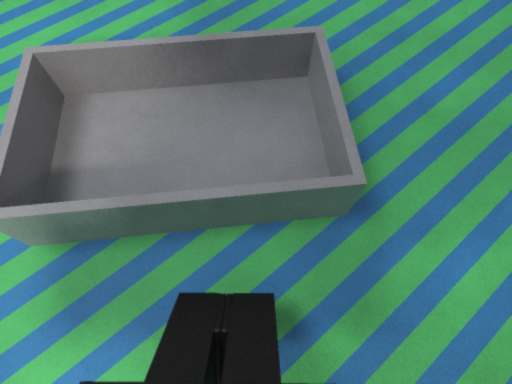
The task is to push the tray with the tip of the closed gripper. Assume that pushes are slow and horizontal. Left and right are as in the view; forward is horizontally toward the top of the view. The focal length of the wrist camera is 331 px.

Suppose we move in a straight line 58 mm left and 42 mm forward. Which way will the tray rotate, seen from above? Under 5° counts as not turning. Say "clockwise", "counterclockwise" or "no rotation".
clockwise

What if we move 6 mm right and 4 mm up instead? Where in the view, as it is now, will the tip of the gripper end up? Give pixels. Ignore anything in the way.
(245, 318)
